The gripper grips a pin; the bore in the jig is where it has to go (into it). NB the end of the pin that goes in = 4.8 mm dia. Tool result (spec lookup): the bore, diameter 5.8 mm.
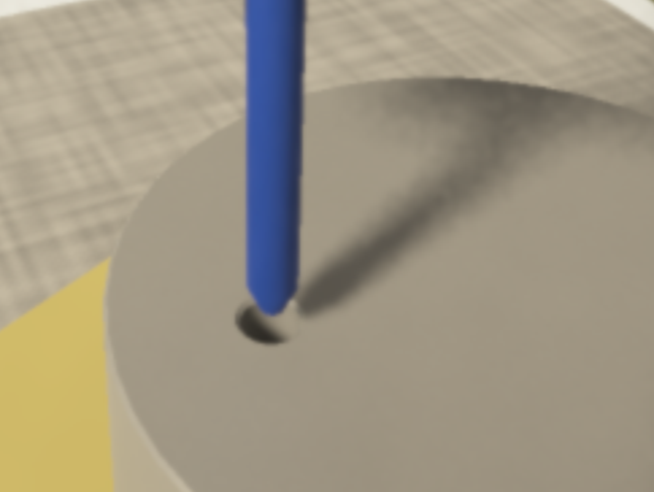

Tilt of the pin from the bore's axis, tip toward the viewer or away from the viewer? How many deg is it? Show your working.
Tip at (272, 306)
20 mm back along its center line: (274, 128)
If it were straight, that would be at (276, 122)
The difference has a component of 6.2 px toward the viewer
At about 6.77 px/mm, that's 6.2 / 6.77 = 0.9 mm
Its top leans asin(0.9 / 20) = 3° that way, so its tip points away from the viewer
So: 3° away
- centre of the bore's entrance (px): (270, 318)
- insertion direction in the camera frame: [-0.01, 0.89, 0.45]
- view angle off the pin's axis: 45°
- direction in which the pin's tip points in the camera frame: [0.00, 0.87, 0.49]
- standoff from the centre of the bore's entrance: 3.5 mm
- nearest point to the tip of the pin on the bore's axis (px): (271, 289)
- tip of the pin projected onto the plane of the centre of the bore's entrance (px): (271, 335)
